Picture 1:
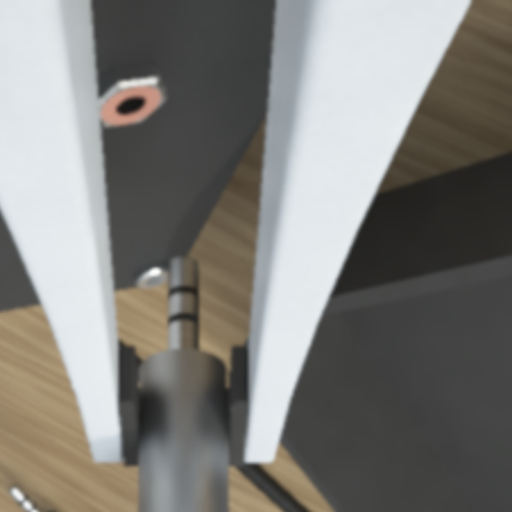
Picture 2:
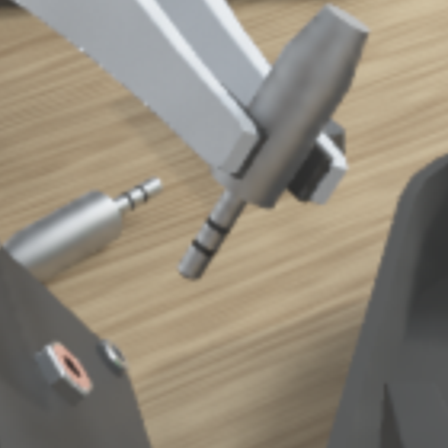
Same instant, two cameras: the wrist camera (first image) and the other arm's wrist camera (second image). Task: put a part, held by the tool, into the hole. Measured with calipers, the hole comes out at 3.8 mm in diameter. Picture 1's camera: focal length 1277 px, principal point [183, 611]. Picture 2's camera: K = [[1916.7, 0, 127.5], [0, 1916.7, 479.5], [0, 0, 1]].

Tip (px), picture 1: [183, 261]
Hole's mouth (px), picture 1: [130, 105]
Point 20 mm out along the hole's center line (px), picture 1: [183, 259]
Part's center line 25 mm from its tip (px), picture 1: [183, 461]
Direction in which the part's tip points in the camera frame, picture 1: [0.00, -0.95, 0.31]
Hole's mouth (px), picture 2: [71, 366]
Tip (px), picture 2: [186, 275]
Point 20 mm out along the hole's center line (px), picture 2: [186, 277]
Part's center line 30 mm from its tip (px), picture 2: [307, 82]
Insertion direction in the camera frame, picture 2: [-0.77, 0.58, 0.28]
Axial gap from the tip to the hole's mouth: 20 mm
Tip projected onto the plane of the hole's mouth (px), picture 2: [71, 366]
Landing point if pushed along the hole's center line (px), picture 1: [129, 105]
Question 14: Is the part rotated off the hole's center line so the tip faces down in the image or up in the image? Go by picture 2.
Down
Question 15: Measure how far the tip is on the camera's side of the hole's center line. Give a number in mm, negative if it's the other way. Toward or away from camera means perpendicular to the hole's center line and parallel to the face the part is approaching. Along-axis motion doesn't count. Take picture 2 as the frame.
0
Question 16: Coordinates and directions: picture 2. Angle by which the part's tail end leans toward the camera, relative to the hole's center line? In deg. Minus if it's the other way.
+7
